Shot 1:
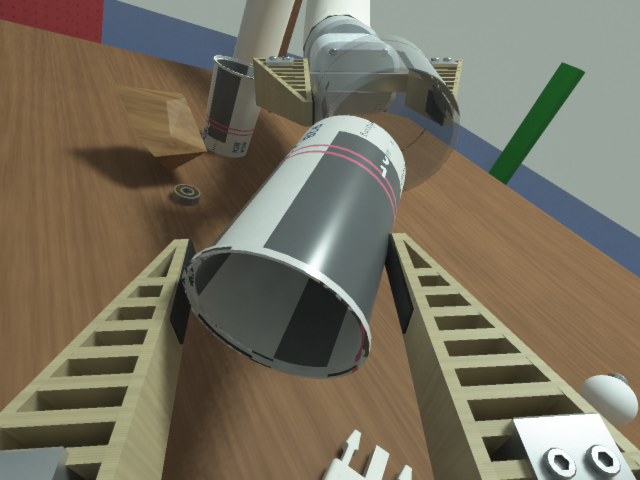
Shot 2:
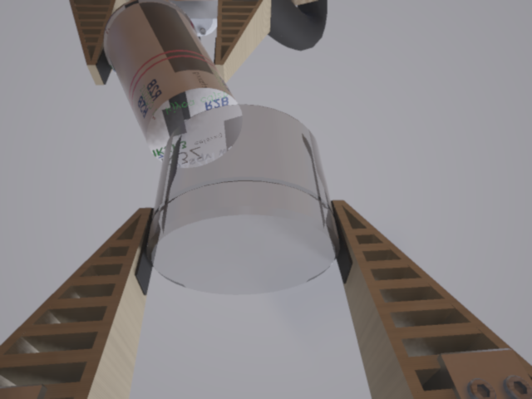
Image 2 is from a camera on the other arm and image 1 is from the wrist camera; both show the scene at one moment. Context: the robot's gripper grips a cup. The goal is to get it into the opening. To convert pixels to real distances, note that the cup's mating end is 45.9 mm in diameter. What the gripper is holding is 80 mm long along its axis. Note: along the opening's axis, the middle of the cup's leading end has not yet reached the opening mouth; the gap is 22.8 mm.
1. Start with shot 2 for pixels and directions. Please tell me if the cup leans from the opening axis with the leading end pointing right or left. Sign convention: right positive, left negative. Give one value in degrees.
23

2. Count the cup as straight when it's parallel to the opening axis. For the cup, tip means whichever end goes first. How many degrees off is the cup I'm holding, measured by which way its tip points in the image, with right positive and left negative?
23°
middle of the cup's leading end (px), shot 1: [349, 168]
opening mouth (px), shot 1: [388, 140]
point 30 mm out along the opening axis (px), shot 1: [403, 178]
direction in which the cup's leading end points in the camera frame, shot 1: [0.32, -0.66, 0.68]
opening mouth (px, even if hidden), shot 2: [243, 166]
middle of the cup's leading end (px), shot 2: [197, 132]
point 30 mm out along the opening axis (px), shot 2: [242, 120]
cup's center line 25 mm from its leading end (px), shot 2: [181, 100]
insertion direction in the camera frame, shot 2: [0.06, 0.81, -0.58]
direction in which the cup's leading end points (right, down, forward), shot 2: [0.44, 0.74, -0.51]
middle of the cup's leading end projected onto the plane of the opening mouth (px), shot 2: [193, 168]
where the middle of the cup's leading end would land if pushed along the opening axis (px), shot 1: [343, 139]

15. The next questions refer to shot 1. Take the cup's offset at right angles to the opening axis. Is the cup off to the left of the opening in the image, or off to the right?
It's off to the left.

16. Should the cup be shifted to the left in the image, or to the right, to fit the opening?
It should be shifted to the right.
